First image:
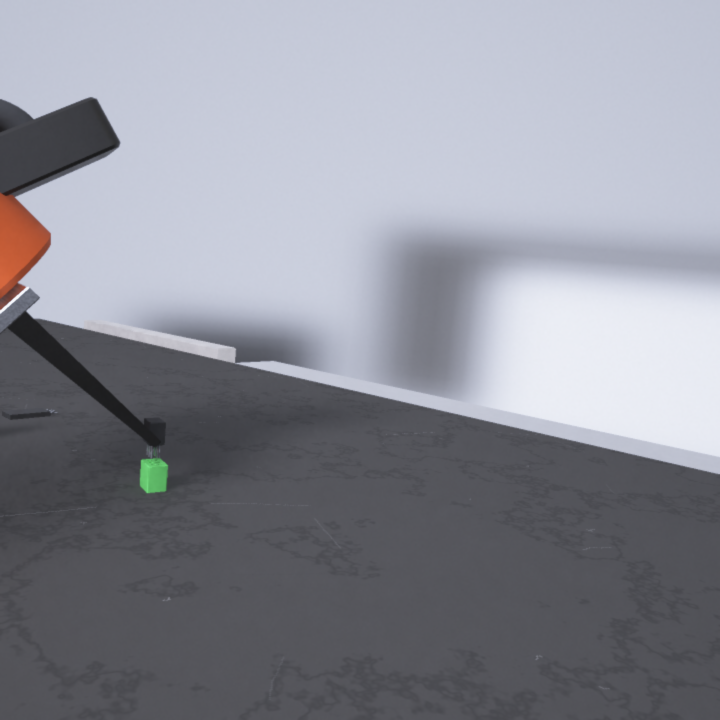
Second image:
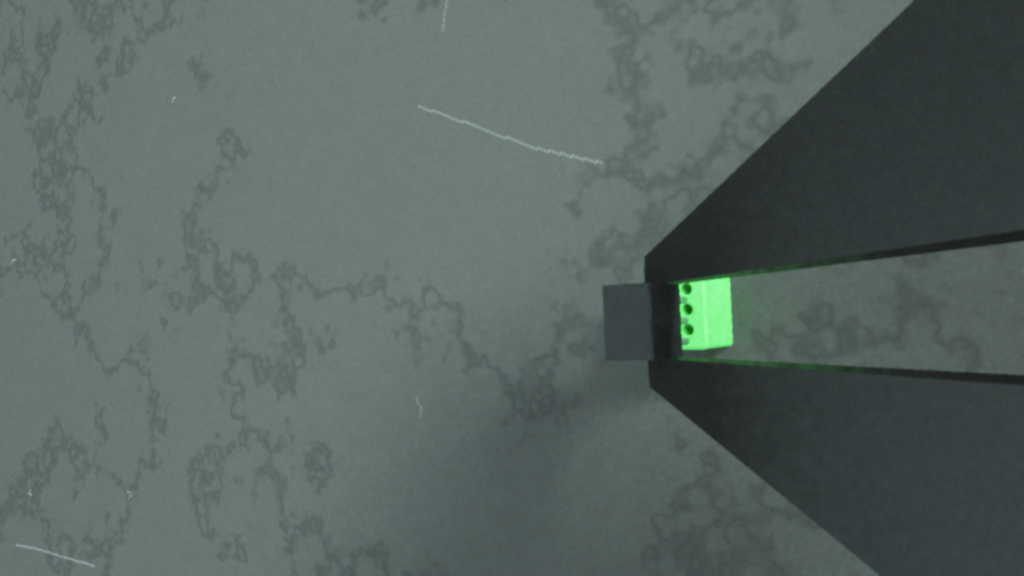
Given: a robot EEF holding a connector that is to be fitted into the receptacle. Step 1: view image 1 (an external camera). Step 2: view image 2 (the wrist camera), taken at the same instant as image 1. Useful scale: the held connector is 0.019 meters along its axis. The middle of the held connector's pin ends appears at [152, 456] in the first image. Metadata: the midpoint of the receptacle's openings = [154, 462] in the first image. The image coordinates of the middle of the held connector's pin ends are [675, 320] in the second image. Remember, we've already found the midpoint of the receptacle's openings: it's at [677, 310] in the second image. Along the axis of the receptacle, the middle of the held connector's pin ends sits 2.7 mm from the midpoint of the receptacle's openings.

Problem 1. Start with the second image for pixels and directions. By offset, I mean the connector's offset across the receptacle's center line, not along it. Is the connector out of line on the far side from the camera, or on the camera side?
On the camera side, 0.7 mm.

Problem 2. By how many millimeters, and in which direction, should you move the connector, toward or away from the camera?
0.7 mm away from the camera

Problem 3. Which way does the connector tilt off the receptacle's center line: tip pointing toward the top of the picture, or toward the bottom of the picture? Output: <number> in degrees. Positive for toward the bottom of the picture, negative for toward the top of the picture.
0

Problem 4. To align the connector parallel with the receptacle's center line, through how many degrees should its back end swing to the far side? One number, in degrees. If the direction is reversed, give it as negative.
0

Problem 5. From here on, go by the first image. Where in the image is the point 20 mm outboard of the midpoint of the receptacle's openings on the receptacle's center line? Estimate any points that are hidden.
[156, 424]

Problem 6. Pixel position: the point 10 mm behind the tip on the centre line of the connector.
[153, 437]

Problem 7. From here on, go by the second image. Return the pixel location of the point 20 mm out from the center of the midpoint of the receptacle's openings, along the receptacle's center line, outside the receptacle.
[629, 310]

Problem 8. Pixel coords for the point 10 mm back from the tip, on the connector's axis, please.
[651, 321]

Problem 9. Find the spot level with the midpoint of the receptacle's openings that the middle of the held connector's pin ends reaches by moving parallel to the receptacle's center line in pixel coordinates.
[681, 320]

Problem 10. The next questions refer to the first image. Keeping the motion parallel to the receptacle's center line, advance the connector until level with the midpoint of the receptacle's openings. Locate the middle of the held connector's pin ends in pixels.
[152, 461]

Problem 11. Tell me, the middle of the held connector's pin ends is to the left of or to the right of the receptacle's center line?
left

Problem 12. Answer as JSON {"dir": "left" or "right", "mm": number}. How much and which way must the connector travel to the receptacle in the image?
{"dir": "right", "mm": 1.1}
